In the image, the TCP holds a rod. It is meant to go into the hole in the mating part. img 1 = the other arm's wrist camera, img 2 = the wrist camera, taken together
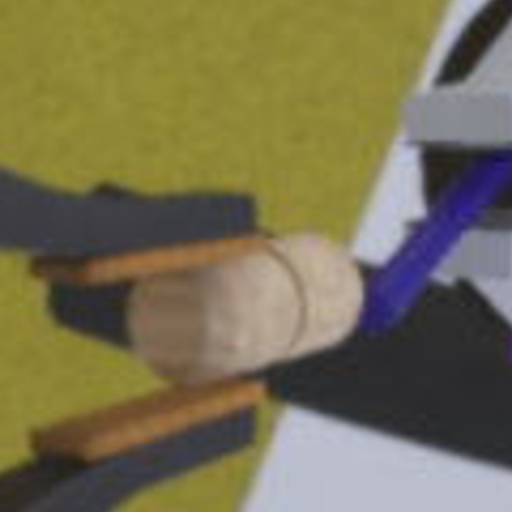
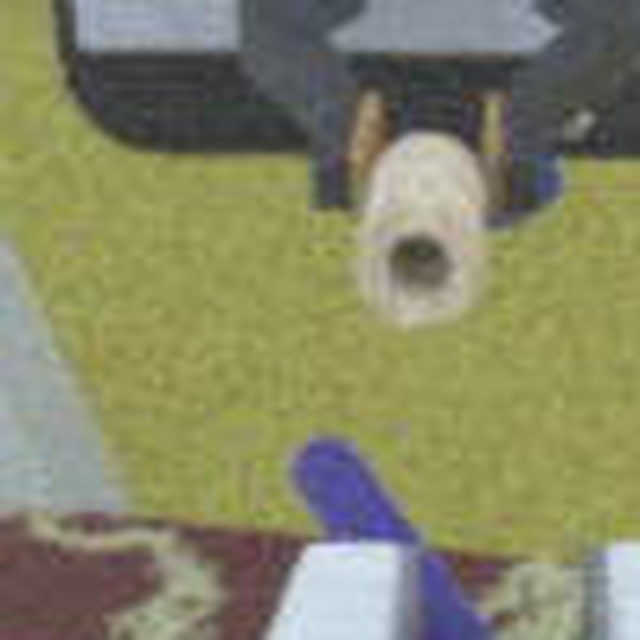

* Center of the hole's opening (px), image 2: (418, 265)
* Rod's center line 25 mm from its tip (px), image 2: (434, 626)
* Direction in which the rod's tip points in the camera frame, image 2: [-0.34, -0.50, 0.80]

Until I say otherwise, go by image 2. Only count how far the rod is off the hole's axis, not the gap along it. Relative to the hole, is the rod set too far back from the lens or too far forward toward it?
Too far back from the lens, 7.6 mm.
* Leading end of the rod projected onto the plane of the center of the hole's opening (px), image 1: (249, 346)
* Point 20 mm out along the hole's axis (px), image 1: (399, 269)
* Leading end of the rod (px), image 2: (326, 469)
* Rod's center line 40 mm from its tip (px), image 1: (487, 174)

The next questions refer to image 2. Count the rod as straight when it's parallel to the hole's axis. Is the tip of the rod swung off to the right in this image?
No.

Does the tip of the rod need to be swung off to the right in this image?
Yes.
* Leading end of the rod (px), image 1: (370, 311)
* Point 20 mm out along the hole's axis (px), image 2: (408, 348)
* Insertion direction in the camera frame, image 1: [-0.48, 0.00, -0.88]
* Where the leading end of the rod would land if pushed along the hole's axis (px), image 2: (351, 343)
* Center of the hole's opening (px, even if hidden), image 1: (311, 290)

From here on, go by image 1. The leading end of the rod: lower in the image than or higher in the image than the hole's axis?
Lower

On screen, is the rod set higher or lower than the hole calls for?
lower

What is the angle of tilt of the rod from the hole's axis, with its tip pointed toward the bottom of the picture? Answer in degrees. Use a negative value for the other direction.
19

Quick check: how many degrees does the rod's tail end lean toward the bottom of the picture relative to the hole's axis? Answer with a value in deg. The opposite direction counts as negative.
-19
